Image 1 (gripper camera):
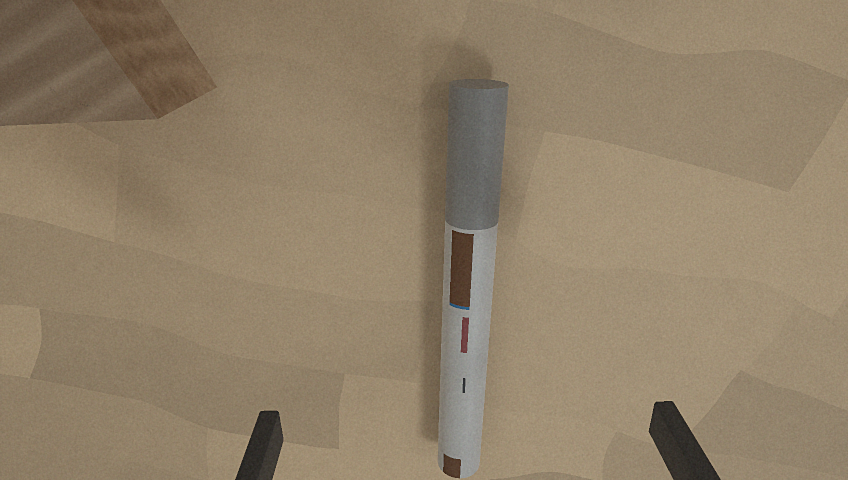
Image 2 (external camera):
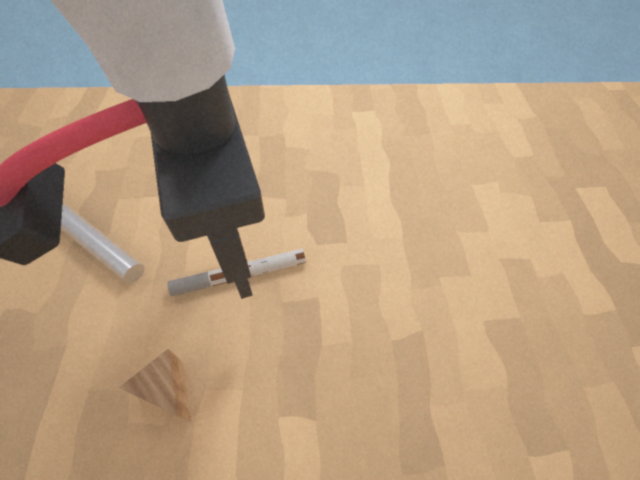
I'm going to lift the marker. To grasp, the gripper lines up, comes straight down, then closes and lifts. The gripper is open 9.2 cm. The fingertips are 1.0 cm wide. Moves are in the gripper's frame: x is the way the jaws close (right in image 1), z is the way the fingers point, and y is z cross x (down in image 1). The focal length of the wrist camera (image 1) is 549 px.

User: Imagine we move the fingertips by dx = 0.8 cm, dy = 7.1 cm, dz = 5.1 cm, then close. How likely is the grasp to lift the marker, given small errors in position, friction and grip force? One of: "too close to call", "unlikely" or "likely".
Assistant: too close to call

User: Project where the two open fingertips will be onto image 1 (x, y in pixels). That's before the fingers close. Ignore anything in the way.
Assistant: (353, 470) and (591, 464)

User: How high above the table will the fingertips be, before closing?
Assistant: 0.6 cm
